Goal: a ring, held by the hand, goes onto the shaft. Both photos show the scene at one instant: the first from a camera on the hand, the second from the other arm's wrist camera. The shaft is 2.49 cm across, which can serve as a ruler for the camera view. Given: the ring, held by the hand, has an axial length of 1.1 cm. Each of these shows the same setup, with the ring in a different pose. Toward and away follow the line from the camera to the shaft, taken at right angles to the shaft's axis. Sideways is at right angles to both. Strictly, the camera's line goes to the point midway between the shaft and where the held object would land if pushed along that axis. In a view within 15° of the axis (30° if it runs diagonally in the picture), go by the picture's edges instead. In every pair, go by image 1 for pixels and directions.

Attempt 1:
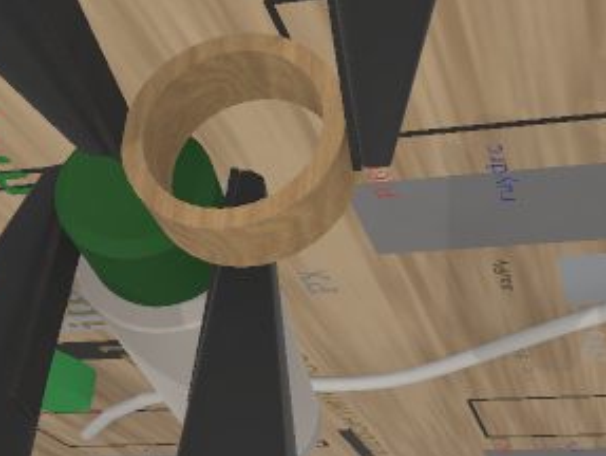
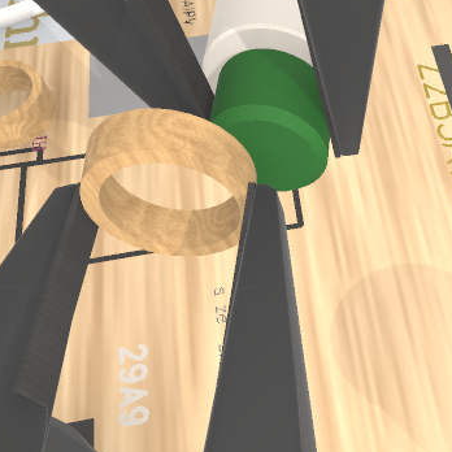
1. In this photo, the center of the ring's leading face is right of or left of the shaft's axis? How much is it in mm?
right, 17.7 mm

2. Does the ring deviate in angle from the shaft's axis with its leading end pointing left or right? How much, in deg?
right, 6°
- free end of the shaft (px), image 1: (131, 180)

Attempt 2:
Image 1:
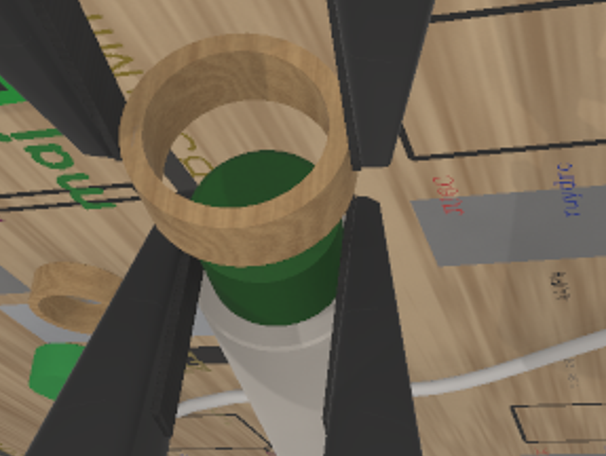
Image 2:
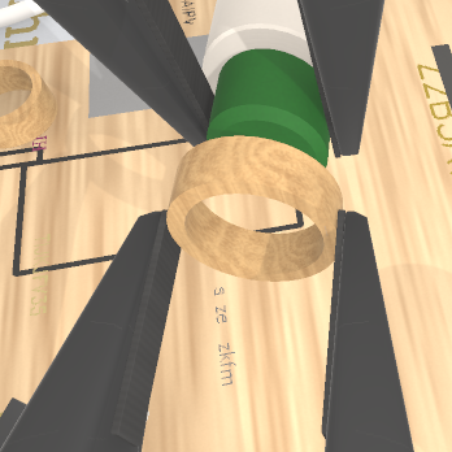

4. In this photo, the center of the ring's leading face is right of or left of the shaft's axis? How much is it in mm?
0.0 mm

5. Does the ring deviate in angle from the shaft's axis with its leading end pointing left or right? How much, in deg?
0°
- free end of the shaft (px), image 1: (261, 207)

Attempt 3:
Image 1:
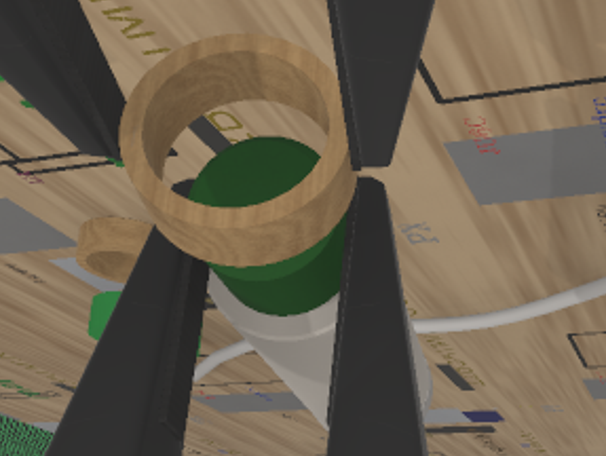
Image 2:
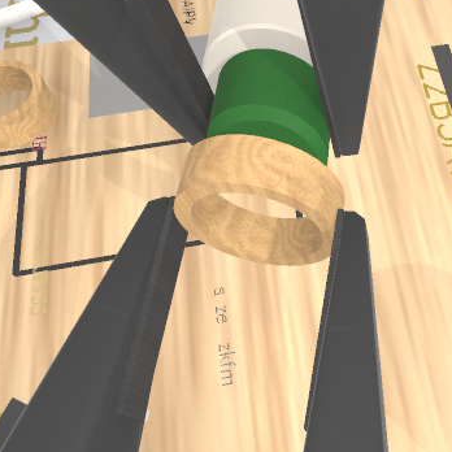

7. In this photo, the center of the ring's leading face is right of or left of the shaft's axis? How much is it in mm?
right, 1.1 mm

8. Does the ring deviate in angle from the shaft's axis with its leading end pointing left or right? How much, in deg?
left, 8°
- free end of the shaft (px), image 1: (258, 201)

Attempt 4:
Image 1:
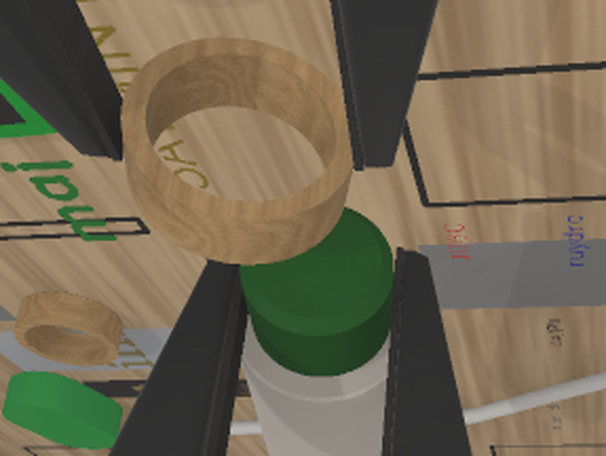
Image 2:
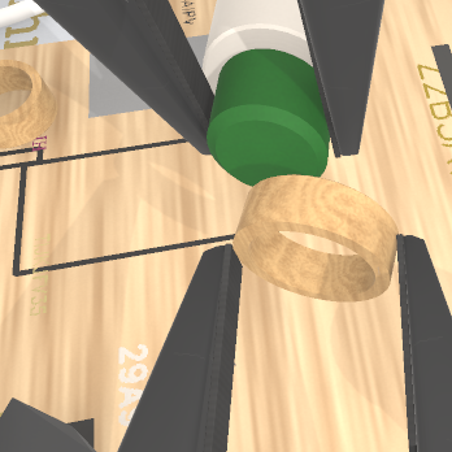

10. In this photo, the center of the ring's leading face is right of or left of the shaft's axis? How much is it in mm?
left, 9.7 mm

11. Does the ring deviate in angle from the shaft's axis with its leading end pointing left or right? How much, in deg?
left, 10°
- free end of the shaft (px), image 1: (316, 260)

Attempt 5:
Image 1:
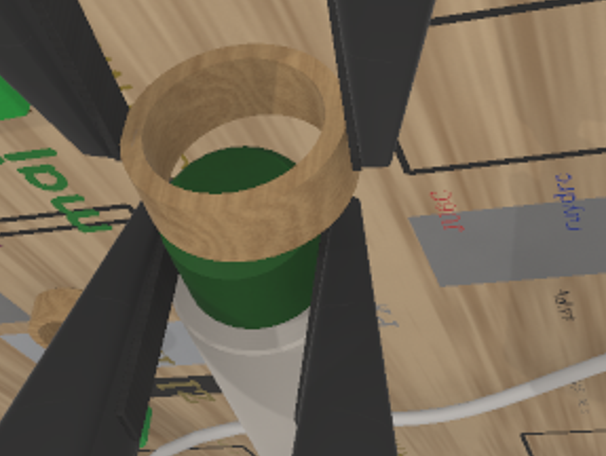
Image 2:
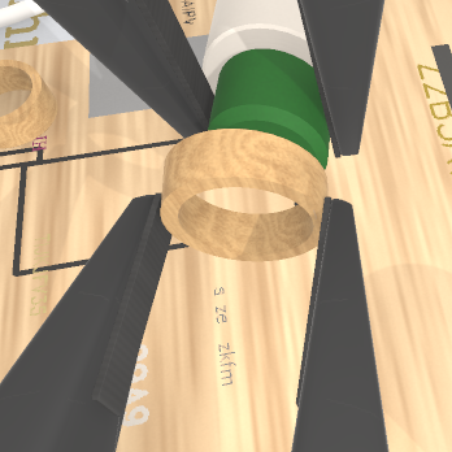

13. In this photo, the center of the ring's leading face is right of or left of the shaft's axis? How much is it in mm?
right, 4.1 mm

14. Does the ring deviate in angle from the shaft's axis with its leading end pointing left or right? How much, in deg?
right, 1°
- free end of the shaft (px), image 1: (234, 203)

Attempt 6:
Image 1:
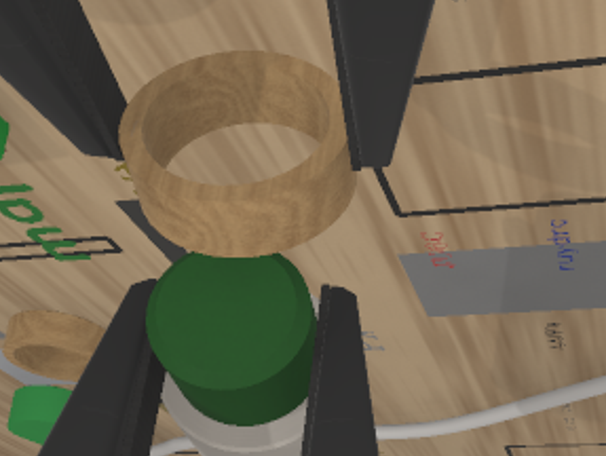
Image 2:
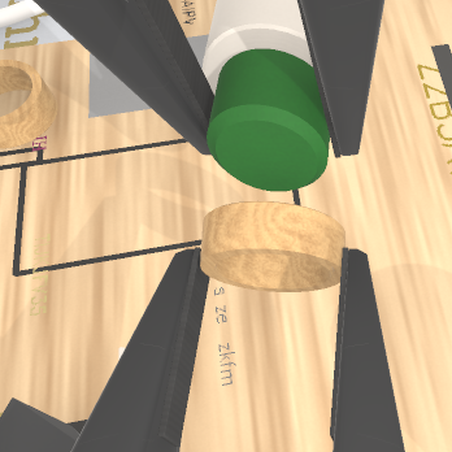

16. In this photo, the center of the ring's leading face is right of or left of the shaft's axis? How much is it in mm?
right, 10.0 mm

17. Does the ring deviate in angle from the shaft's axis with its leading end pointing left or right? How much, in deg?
left, 6°
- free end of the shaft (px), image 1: (226, 307)
